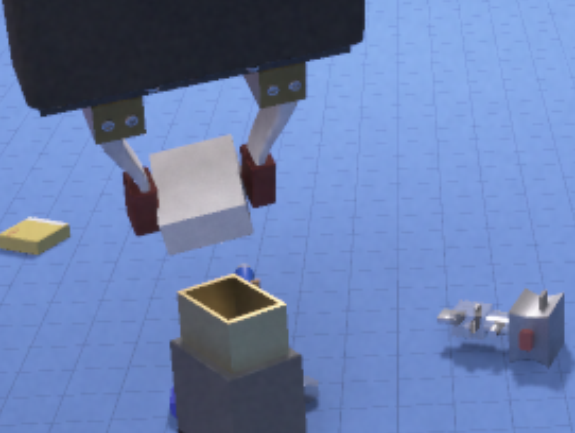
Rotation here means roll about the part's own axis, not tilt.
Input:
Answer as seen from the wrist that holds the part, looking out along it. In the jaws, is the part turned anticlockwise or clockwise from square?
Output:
clockwise
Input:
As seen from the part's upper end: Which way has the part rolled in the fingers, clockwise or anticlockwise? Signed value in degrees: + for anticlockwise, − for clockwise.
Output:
-11
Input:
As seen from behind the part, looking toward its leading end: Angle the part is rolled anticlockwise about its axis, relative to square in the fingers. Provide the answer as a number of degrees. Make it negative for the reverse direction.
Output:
-11
